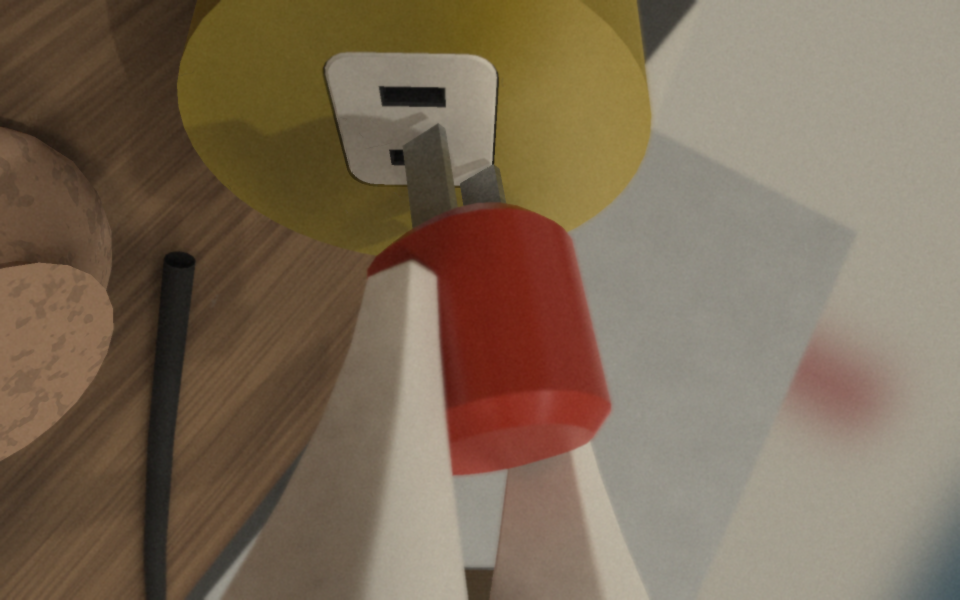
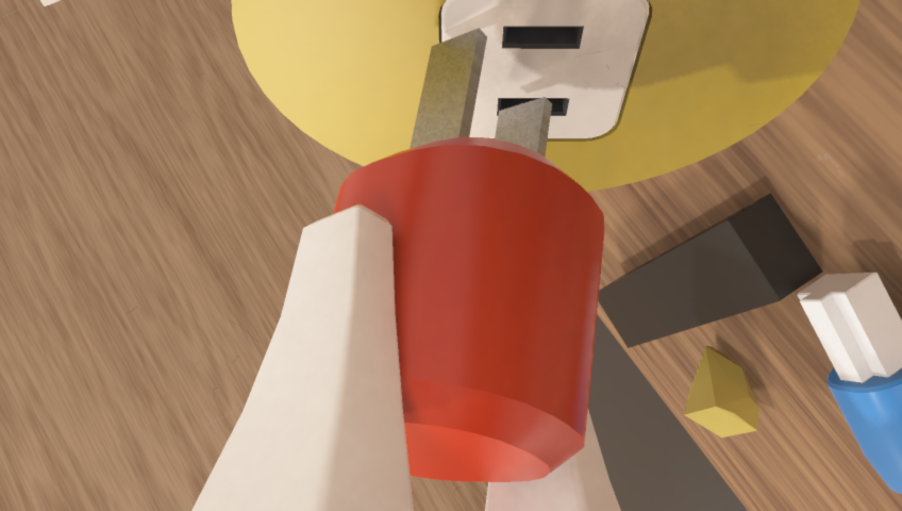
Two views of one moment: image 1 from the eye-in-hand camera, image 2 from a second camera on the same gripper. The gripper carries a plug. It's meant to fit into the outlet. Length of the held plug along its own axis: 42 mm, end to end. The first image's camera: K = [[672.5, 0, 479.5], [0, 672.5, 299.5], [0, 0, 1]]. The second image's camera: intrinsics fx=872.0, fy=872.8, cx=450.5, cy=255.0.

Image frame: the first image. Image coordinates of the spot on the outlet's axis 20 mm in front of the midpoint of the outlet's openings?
[408, 255]

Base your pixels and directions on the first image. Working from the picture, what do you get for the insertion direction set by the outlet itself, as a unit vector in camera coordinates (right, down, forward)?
[0.01, -0.90, 0.43]

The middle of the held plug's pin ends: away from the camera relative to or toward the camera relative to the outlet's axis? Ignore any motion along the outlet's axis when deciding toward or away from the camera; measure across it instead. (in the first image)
away

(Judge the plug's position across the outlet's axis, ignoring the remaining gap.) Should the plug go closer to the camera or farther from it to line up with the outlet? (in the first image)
Closer

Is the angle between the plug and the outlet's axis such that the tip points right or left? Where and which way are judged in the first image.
left

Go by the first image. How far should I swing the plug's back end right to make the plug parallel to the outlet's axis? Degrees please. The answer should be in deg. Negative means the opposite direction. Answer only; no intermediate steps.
-9

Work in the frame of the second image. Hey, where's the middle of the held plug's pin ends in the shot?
[494, 73]

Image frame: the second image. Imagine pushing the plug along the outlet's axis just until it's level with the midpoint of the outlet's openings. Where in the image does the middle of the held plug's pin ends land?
[493, 57]

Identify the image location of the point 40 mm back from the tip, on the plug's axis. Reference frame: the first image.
[496, 431]

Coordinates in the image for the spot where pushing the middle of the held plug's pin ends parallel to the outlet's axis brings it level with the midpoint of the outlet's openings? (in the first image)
[453, 143]

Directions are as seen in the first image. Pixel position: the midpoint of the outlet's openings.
[416, 129]

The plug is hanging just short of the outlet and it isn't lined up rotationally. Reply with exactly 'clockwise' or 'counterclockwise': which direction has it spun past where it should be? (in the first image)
counterclockwise

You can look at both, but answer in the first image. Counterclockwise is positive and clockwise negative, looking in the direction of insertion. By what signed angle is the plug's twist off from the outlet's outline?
+37°

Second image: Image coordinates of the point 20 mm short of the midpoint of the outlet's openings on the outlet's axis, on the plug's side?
[543, 230]

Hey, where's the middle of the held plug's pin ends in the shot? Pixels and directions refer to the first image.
[452, 155]

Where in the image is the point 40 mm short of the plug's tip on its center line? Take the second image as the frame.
[432, 428]

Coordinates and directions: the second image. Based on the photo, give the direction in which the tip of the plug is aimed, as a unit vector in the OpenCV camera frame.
[0.16, -0.89, 0.43]

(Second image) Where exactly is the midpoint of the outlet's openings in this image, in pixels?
[537, 74]

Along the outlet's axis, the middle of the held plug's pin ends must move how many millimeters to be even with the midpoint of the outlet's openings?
2.1 mm

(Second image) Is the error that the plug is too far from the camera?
No

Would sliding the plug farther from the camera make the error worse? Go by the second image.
No

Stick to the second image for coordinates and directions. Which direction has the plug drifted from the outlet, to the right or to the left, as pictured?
It has drifted to the left.

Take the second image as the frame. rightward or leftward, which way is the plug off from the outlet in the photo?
leftward
